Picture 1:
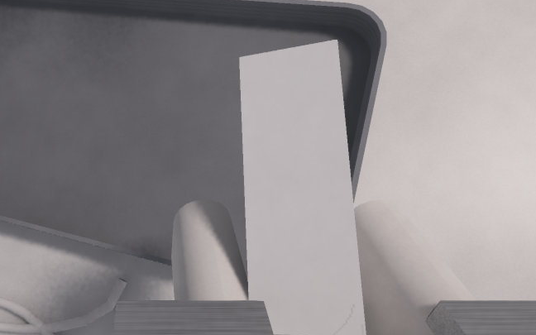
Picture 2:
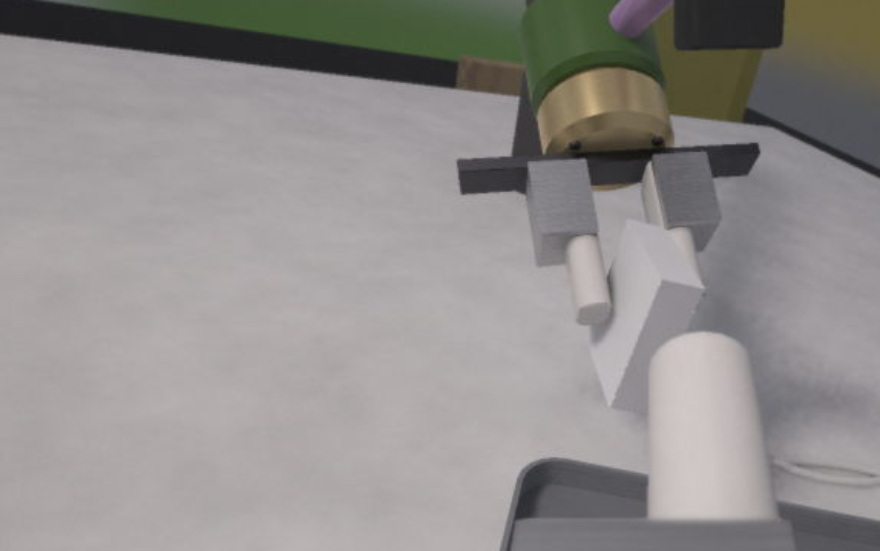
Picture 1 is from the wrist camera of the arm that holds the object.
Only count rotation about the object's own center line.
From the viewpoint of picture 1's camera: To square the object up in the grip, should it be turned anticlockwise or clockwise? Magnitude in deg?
18.8° clockwise
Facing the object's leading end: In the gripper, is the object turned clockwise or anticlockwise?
clockwise
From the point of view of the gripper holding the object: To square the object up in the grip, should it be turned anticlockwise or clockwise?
clockwise
